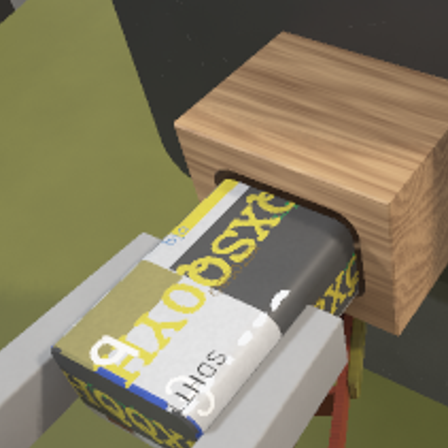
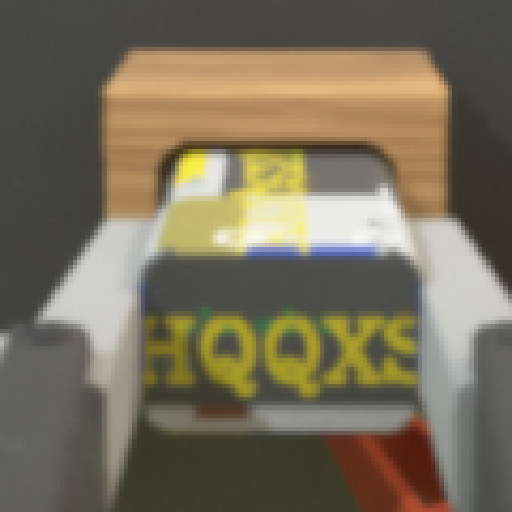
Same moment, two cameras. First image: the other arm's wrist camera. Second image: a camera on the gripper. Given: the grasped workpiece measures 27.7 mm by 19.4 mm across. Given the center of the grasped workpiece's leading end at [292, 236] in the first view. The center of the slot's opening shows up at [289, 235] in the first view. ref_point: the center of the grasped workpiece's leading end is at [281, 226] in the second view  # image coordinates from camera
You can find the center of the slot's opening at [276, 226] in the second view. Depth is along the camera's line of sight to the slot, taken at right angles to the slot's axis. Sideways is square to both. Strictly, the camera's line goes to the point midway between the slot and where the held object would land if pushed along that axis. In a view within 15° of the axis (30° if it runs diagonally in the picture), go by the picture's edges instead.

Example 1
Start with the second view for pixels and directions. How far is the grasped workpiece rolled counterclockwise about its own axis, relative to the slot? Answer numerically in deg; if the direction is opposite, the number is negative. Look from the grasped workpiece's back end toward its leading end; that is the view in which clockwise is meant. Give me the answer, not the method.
0
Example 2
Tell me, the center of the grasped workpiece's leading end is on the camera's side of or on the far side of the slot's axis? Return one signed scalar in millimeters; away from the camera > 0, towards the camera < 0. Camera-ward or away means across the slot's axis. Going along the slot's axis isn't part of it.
0
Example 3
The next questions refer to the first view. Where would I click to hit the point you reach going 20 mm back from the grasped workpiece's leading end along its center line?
[221, 316]
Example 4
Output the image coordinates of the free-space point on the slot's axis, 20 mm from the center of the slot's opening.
[219, 314]
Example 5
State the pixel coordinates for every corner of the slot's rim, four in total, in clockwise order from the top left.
[208, 161], [357, 219], [367, 304], [234, 248]
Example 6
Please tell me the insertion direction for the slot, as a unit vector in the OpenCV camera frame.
[0.47, -0.65, 0.60]
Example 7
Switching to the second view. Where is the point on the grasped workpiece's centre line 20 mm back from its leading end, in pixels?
[280, 276]
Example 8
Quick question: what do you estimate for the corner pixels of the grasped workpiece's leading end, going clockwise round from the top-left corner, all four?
[175, 155], [387, 155], [385, 295], [177, 295]
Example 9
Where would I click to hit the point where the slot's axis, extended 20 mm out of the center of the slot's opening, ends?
[275, 276]
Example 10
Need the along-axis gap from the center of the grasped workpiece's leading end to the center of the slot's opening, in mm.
0
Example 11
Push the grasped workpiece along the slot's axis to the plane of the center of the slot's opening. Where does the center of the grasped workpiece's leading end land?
[281, 225]
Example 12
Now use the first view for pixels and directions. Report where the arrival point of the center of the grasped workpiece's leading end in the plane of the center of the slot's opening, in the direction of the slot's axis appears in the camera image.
[292, 235]
